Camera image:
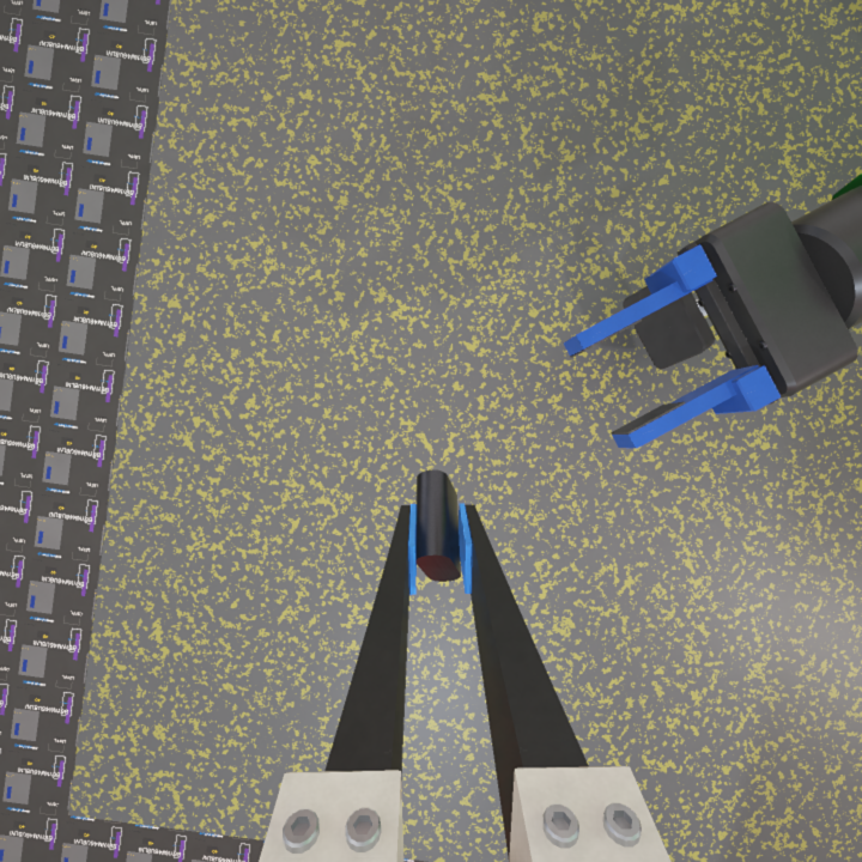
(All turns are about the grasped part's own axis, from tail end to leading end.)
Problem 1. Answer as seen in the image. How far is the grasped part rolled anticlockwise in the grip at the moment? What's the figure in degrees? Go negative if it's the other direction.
16.6
